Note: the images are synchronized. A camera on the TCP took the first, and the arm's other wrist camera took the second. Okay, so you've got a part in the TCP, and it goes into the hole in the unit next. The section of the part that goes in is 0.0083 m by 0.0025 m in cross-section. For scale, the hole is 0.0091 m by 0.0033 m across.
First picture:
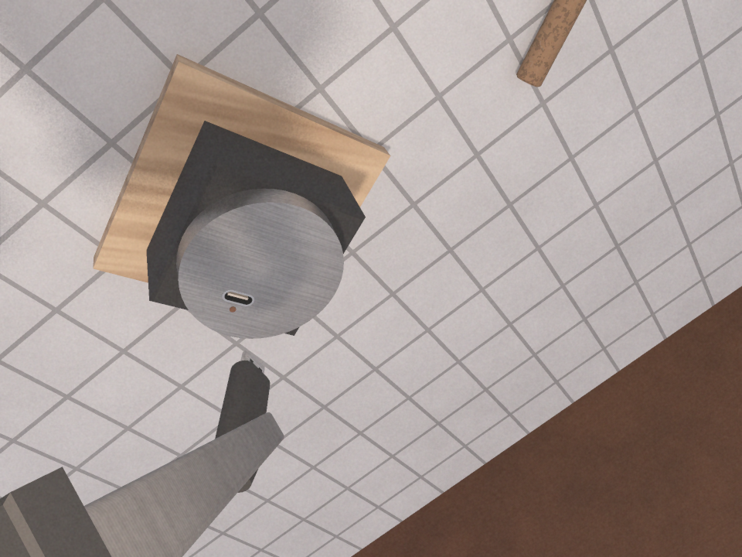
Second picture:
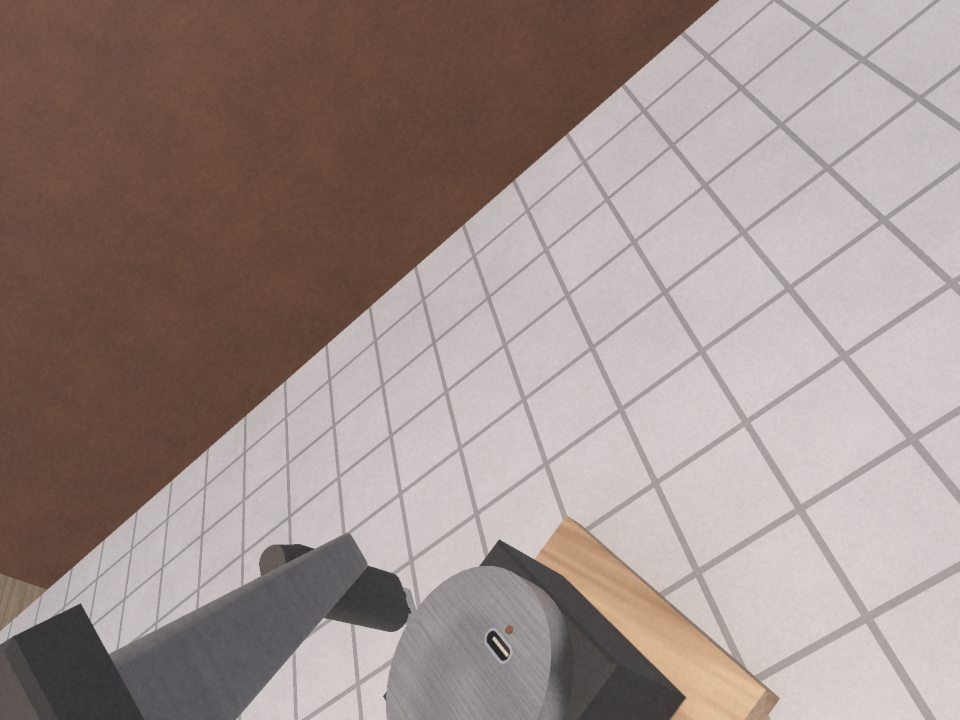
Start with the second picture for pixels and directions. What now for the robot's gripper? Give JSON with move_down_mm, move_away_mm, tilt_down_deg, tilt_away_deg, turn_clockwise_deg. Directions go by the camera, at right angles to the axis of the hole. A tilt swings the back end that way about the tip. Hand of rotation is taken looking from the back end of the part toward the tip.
{"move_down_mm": -0.2, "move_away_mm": -0.1, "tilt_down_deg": -5, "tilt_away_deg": 16, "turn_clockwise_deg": -25}
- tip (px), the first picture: [253, 360]
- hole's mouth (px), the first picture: [238, 298]
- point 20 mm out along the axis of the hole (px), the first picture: [248, 340]
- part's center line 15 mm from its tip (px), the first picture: [247, 395]
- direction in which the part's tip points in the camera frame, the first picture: [-0.05, -0.49, 0.87]
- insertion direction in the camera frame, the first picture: [-0.30, -0.57, 0.76]
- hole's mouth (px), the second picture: [498, 645]
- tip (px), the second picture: [410, 607]
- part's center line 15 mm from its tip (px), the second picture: [369, 596]
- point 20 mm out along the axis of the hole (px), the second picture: [439, 619]
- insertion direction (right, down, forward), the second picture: [0.64, 0.49, 0.59]
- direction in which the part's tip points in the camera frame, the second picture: [0.48, 0.38, 0.79]
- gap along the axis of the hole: 29 mm
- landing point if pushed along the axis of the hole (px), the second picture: [497, 646]
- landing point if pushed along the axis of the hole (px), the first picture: [238, 297]
